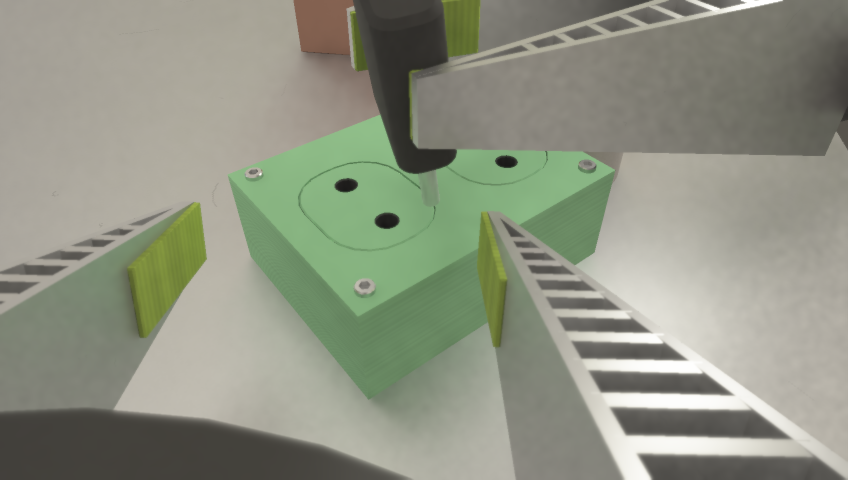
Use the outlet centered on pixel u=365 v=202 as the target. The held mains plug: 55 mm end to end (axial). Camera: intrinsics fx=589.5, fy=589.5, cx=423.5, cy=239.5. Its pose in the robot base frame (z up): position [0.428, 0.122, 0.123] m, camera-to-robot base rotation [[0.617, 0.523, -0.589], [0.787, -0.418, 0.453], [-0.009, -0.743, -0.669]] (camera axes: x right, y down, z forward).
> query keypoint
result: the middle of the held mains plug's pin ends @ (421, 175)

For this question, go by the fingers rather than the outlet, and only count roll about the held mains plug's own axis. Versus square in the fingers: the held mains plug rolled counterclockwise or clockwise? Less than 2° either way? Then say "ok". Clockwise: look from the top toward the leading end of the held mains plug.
clockwise

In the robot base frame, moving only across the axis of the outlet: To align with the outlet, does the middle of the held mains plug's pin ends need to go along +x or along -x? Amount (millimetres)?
6.2 mm -x

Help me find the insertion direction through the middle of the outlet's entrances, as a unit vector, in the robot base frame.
[0.00, 0.00, -1.00]

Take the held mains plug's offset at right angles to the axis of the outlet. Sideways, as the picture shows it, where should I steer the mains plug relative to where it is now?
Further left

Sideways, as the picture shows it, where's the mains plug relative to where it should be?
Too far right

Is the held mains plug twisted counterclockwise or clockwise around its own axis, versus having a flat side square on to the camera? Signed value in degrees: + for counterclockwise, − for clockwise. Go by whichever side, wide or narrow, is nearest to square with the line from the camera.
7.9

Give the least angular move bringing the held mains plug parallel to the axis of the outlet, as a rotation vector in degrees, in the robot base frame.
[-11, -5, 0]

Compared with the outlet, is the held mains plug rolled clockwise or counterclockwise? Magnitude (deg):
23.9° clockwise

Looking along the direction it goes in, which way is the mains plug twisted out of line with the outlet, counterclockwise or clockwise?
It's twisted 23.9° clockwise out of line.

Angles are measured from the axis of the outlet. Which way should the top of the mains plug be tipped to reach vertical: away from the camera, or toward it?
away

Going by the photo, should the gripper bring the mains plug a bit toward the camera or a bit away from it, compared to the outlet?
A bit toward the camera, 2.6 mm.

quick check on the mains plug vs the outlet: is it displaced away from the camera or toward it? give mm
away from the camera, 2.6 mm

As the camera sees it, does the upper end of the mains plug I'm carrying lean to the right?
No

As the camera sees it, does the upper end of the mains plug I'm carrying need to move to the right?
Yes
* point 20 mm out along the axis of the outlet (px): (359, 136)
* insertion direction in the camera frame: [0.01, 0.74, 0.67]
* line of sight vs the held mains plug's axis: 44.3°
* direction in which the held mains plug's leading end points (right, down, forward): [0.11, 0.61, 0.79]
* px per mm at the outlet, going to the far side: 2.4
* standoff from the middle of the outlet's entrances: 5.8 mm
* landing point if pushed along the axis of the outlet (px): (422, 193)
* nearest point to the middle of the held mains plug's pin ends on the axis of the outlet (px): (364, 184)
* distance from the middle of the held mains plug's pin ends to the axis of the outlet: 15.1 mm
